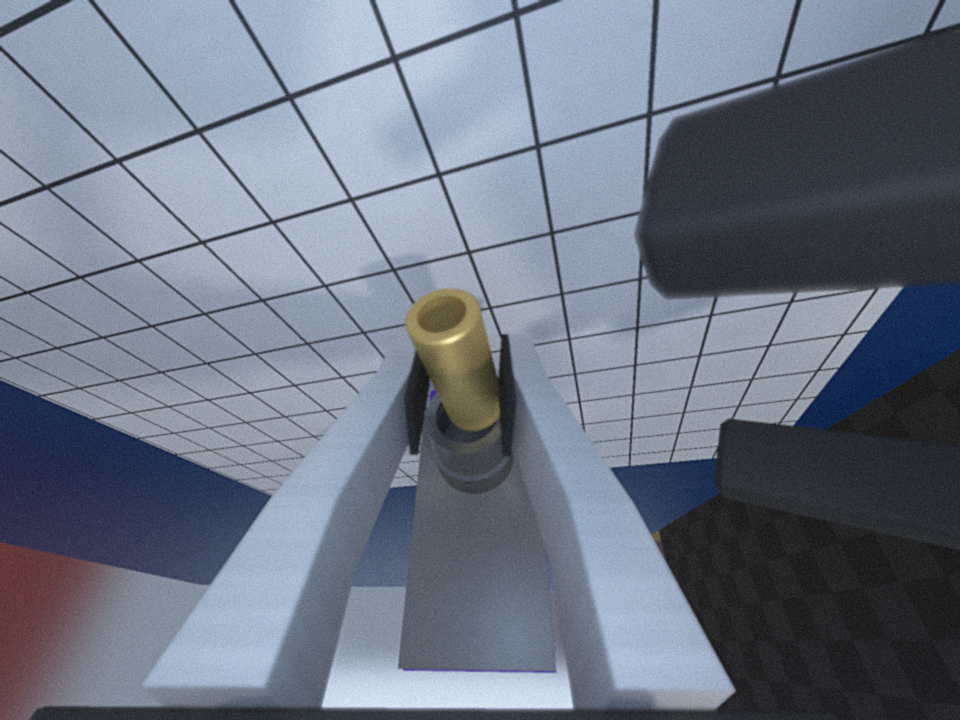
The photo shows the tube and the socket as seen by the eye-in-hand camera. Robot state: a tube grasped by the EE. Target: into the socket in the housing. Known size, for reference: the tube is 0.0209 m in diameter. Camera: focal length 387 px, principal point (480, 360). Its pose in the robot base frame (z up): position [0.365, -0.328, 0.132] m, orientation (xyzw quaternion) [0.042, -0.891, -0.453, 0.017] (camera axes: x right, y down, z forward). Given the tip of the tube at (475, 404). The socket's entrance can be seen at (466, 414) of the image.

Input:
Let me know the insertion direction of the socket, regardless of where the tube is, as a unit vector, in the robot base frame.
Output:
[-0.17, 0.99, 0.00]
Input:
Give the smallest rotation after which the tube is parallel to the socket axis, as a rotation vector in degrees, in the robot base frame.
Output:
[-1, 0, -6]
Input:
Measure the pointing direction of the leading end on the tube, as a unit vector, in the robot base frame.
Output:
[-0.27, 0.96, 0.03]
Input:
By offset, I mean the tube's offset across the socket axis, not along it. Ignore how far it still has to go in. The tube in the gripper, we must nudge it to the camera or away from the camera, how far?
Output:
To the camera, 2.4 mm.
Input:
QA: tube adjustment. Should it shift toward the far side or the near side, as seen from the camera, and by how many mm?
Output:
Near side, 2.4 mm
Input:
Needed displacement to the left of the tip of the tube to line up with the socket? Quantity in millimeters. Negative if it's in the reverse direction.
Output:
3.8
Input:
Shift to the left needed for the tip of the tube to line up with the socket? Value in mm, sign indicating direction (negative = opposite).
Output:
3.8
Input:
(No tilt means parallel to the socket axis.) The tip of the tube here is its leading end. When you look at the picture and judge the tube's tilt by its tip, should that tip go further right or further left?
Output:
The tip should go further left.
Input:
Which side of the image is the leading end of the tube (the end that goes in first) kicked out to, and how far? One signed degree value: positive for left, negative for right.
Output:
-6°
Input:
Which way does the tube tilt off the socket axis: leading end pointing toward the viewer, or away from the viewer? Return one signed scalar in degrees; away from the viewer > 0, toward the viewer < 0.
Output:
-3
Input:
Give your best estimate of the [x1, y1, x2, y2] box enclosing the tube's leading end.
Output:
[447, 381, 503, 430]
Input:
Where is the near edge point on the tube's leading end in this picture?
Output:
(480, 429)
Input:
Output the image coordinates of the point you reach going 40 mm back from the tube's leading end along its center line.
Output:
(448, 333)
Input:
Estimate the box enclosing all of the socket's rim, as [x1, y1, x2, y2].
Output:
[435, 387, 497, 443]
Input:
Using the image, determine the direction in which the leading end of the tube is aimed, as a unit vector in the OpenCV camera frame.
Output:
[0.18, 0.60, 0.78]
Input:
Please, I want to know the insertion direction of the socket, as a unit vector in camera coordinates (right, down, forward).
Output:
[0.08, 0.59, 0.81]
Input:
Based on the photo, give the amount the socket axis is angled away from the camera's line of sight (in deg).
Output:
29°
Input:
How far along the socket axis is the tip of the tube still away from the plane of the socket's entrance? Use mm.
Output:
1.3 mm
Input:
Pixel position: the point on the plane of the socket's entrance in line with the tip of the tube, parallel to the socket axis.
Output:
(475, 406)
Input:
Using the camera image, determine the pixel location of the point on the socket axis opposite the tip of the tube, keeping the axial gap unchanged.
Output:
(466, 412)
